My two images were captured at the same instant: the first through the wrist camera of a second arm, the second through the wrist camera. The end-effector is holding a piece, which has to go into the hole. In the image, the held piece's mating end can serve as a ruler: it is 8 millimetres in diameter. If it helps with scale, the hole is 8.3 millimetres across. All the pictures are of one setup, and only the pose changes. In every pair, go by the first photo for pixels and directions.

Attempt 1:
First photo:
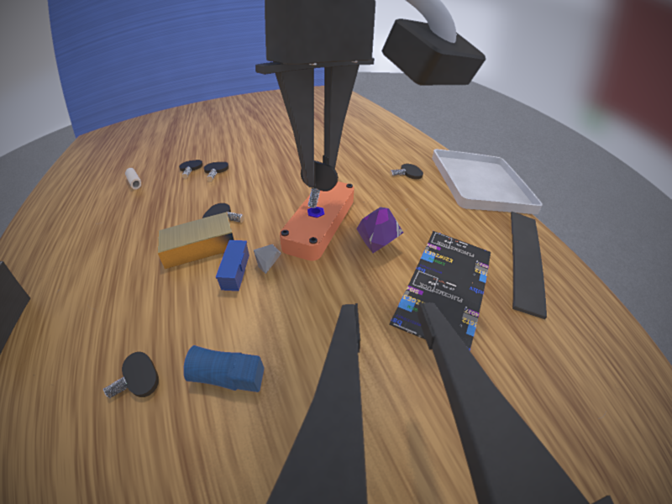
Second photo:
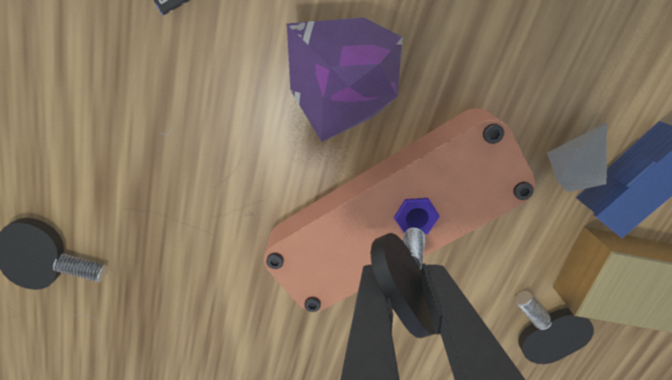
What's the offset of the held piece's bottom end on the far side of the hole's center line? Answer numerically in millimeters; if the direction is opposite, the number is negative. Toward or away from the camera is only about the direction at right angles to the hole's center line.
6
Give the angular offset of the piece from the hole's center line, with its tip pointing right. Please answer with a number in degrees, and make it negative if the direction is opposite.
-12.7
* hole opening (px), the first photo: (315, 210)

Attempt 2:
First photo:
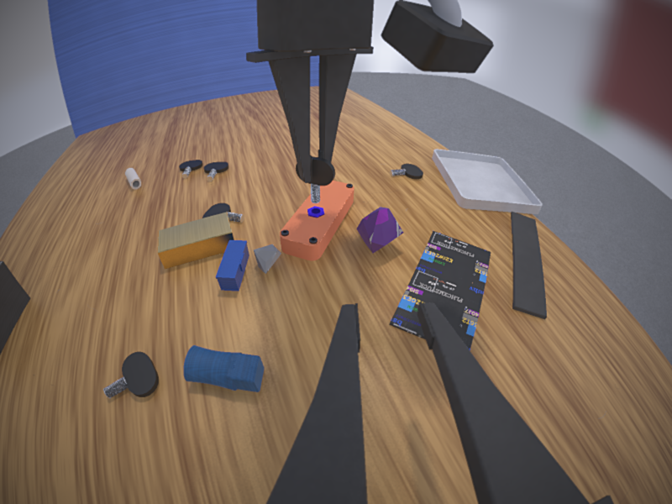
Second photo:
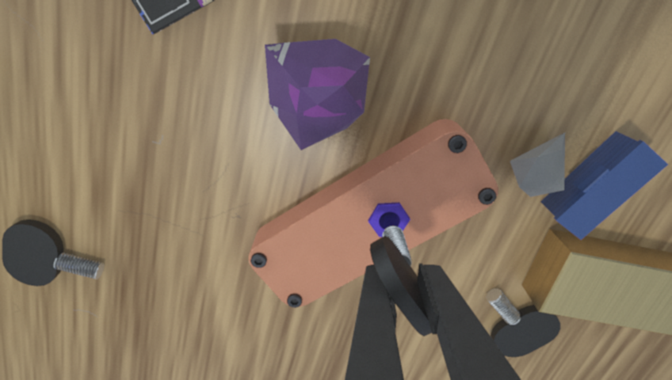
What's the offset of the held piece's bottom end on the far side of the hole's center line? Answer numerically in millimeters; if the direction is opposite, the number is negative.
0
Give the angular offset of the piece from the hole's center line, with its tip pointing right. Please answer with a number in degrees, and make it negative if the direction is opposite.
0.2
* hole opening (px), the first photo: (315, 210)

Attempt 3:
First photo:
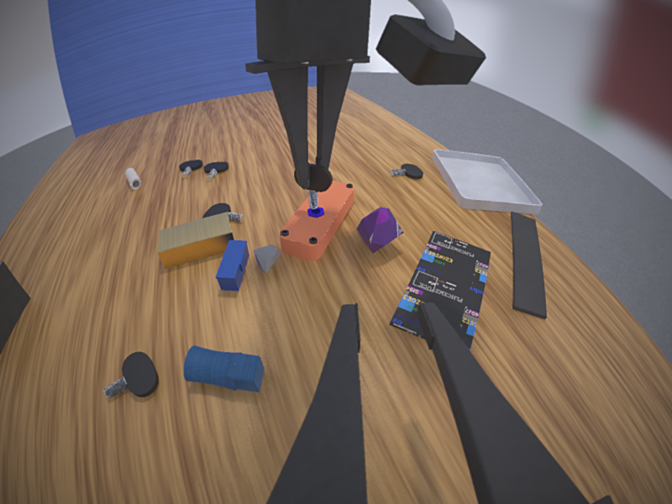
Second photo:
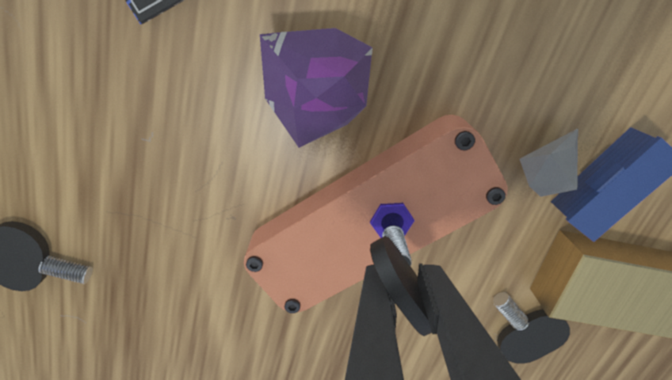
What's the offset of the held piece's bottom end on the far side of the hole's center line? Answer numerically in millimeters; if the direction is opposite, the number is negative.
3
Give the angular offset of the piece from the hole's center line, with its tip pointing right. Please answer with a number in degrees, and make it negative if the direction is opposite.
0.0
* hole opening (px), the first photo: (315, 210)

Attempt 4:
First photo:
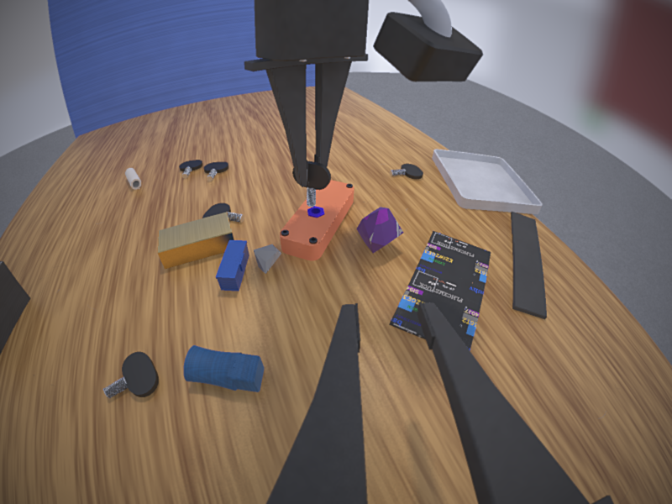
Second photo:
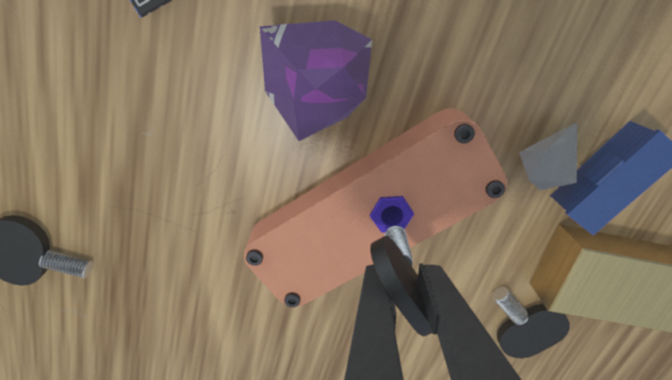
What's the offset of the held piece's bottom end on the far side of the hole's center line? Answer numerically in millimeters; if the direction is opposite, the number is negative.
4
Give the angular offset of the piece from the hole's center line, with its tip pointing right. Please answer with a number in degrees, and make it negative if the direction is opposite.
-1.4
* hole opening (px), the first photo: (315, 210)

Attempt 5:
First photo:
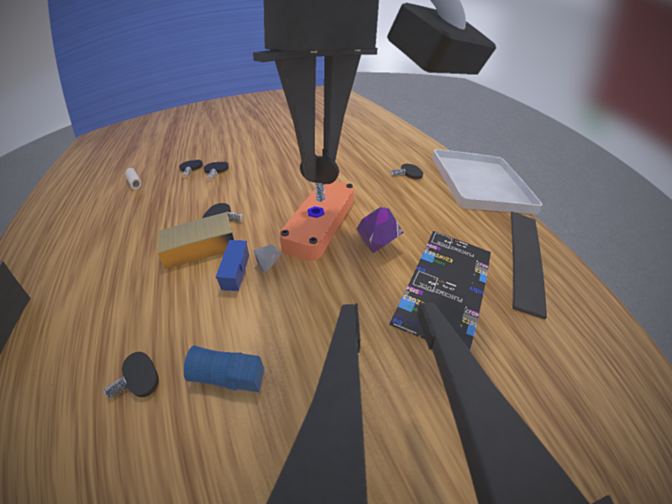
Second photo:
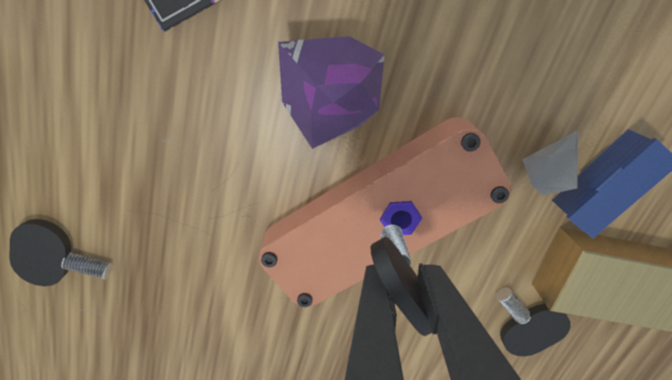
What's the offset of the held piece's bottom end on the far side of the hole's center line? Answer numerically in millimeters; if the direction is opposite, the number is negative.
3
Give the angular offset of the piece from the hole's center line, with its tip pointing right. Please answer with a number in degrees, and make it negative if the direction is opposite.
2.1
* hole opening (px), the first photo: (315, 210)
